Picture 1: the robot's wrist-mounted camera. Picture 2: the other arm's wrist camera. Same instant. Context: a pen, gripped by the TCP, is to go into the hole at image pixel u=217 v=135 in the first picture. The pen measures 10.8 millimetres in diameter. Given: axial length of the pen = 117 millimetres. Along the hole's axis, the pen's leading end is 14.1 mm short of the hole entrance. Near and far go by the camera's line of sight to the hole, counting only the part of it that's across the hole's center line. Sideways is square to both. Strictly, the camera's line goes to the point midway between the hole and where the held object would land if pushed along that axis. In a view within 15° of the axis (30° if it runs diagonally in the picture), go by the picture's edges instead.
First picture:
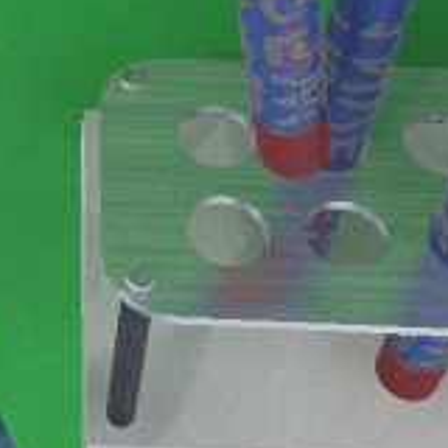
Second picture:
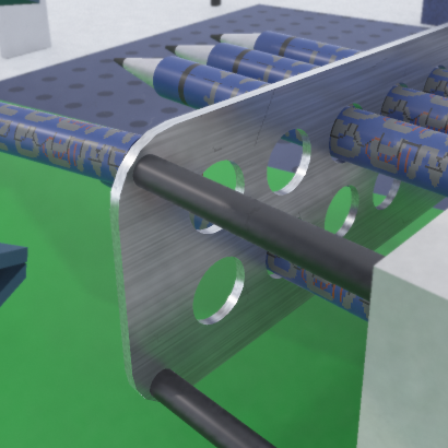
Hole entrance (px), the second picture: (211, 286)
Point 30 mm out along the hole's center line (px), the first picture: (241, 9)
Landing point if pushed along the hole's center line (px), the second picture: (245, 200)
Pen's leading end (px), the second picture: (190, 175)
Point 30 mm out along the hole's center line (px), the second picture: (108, 225)
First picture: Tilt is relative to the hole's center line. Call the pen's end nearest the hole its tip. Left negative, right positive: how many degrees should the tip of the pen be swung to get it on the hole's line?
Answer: -12.5°
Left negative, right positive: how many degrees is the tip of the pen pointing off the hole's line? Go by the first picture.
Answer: 12.5°
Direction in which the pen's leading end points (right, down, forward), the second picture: [0.88, 0.19, -0.44]
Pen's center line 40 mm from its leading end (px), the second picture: (37, 136)
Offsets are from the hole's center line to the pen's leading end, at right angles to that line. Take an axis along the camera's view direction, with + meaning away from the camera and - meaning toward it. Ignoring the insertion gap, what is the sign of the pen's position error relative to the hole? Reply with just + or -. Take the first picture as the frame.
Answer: -
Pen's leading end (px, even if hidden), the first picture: (294, 152)
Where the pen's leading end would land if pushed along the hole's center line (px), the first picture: (279, 207)
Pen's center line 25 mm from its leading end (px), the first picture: (282, 39)
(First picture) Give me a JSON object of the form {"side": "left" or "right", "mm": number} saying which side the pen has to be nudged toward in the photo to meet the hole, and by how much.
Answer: {"side": "left", "mm": 11.9}
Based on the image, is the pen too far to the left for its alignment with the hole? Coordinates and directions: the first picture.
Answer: No
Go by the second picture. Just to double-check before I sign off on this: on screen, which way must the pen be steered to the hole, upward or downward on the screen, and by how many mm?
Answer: Downward, 15.7 mm
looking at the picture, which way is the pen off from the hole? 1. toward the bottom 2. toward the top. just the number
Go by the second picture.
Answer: 2
